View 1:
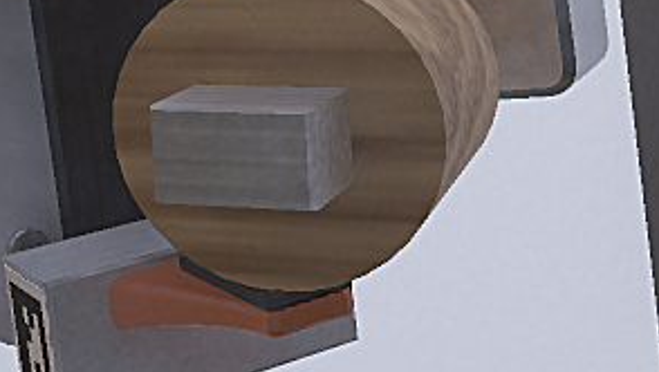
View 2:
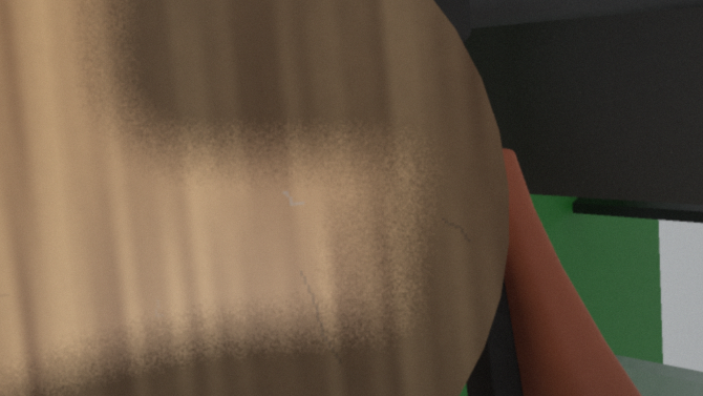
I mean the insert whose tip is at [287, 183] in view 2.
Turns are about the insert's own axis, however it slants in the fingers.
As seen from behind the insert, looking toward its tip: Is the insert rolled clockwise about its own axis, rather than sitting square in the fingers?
No
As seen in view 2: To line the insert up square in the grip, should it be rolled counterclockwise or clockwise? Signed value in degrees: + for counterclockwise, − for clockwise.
-6
